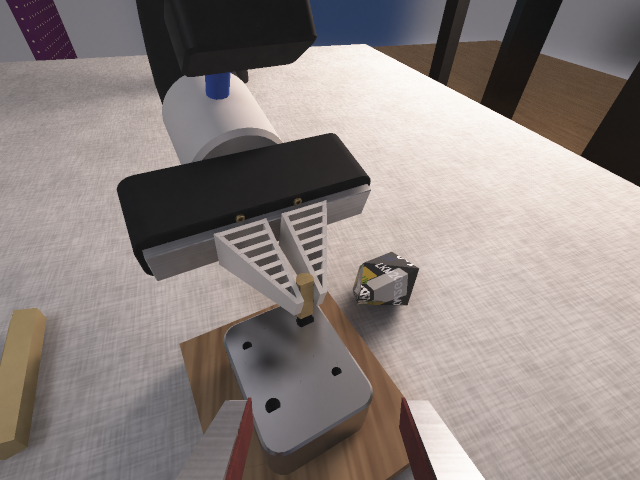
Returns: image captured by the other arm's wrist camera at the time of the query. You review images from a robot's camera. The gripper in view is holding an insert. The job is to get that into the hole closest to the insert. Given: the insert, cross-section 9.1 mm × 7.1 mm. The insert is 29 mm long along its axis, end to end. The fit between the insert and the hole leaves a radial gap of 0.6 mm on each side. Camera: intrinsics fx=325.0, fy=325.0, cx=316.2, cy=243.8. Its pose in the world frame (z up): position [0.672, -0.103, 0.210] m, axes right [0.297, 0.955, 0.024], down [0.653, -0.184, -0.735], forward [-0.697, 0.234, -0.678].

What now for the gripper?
It's lined up and straight, so push it straight in.
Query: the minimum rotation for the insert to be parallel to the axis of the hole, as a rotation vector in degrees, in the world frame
[0, 0, 0]
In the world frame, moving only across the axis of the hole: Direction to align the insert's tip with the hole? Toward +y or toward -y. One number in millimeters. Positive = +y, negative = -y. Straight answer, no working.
0
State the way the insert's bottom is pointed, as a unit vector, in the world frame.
[0.00, 0.00, -1.00]
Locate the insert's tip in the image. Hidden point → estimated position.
[304, 313]
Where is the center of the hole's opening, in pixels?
[305, 320]
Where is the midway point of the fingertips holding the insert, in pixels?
[310, 303]
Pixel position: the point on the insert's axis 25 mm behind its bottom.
[304, 284]
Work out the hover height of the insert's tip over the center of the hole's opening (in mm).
7 mm
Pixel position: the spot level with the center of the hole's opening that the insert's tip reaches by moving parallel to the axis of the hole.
[304, 319]
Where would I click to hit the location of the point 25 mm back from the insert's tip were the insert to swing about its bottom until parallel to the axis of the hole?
[304, 283]
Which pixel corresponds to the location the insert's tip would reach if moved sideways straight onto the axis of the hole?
[305, 313]
